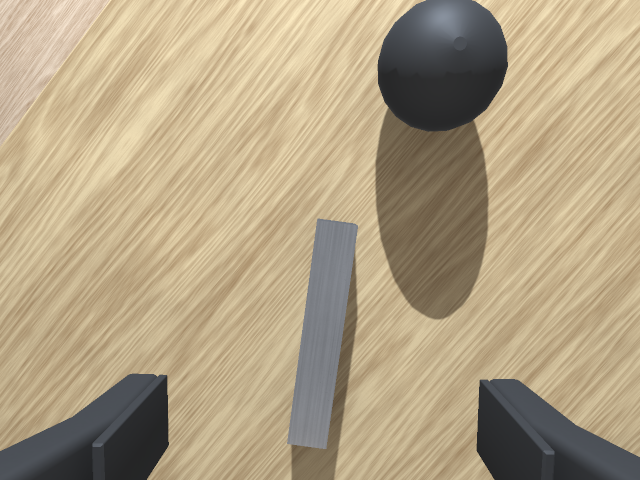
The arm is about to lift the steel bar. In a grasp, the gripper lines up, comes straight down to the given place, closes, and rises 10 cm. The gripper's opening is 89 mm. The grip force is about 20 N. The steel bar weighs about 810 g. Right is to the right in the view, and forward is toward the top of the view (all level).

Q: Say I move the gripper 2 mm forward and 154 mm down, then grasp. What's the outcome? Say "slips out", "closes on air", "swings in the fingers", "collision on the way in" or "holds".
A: holds

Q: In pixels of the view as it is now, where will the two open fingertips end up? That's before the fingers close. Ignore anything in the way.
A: [255, 292] and [391, 294]

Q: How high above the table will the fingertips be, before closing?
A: 8 mm

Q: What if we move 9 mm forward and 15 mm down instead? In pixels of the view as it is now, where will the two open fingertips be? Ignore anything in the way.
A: [184, 359] and [461, 363]

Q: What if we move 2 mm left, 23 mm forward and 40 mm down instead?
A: [199, 299] and [434, 302]

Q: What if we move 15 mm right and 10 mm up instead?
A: [212, 428] and [549, 434]
